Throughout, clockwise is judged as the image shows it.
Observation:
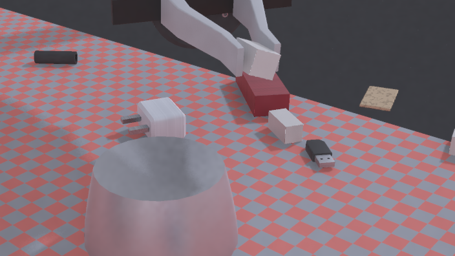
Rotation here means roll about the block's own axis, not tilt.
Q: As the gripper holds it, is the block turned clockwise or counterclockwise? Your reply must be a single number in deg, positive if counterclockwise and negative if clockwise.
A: -19.6

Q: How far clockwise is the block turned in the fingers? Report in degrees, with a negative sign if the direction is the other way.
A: +19.6
